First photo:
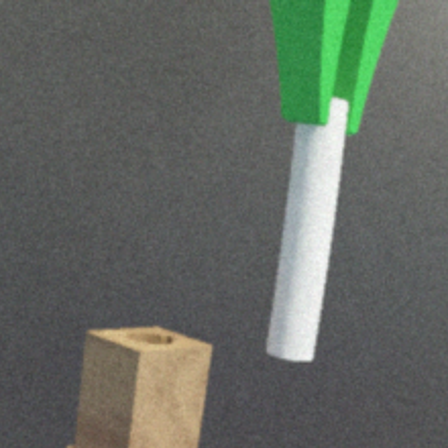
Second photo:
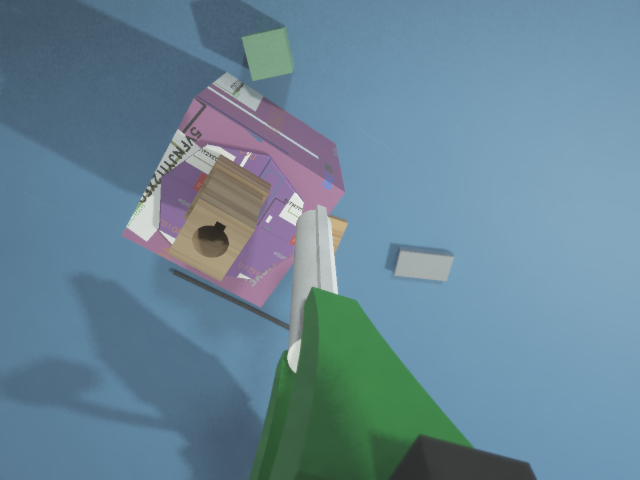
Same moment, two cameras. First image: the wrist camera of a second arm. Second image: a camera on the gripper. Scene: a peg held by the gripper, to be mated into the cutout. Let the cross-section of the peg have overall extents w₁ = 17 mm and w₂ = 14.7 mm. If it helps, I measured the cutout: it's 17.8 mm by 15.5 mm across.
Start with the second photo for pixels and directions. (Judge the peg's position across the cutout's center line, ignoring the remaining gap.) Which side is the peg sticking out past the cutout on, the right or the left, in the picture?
right
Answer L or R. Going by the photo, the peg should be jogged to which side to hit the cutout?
L
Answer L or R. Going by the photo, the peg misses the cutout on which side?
R
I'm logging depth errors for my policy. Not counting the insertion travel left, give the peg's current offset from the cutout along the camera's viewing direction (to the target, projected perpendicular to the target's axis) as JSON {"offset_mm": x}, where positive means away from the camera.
{"offset_mm": -18.0}
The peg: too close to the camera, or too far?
Too close
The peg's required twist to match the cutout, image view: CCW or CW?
CW
